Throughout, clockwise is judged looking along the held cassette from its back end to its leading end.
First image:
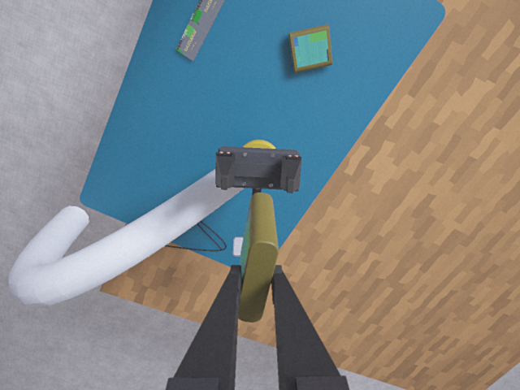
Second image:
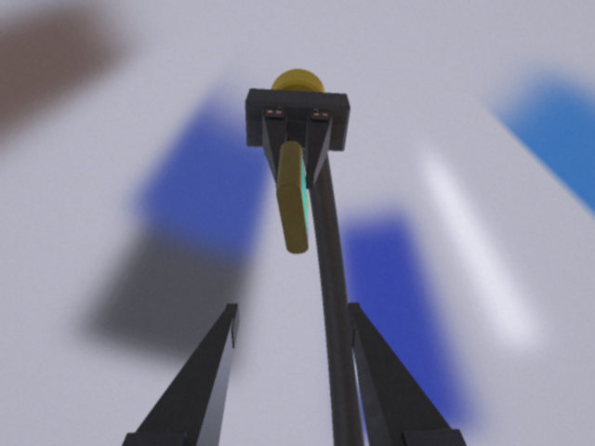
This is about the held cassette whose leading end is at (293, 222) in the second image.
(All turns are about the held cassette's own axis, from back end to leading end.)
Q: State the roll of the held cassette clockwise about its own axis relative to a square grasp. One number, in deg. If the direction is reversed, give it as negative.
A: 9.9
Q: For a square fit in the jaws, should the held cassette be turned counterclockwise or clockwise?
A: counterclockwise
